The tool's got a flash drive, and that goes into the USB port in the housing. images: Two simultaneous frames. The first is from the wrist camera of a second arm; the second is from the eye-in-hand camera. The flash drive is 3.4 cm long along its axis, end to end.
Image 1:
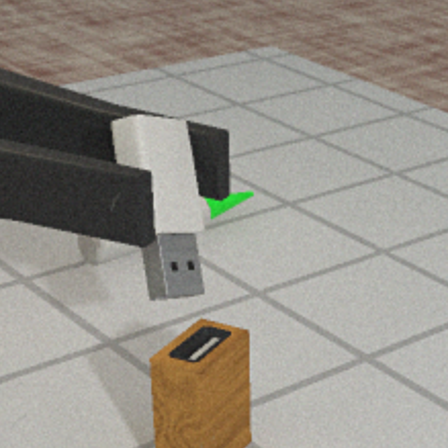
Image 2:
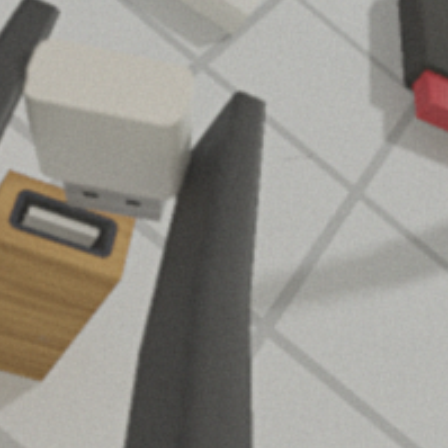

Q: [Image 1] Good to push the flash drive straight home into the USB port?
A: Not yet. Swing the flash drive's top 7 degrees right and 29 degrees toward the camera, pivoting on its leading end. Move the flash drive 3.9 mm right and 1.3 mm away from the camera. Then push it straight in.
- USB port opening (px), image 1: (200, 343)
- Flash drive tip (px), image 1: (177, 297)
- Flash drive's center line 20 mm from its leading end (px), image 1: (161, 194)
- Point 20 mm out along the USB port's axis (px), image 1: (196, 251)
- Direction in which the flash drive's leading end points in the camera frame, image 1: [0.16, 0.99, 0.00]
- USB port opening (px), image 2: (65, 223)
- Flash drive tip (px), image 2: (119, 198)
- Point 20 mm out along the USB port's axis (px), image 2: (129, 132)
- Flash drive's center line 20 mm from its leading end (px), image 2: (114, 136)
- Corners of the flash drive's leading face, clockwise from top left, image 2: (78, 172), (170, 190), (160, 223), (66, 205)
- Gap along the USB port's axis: 11.1 mm
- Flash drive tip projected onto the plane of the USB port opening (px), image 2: (83, 246)
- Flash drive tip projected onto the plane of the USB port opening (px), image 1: (180, 348)
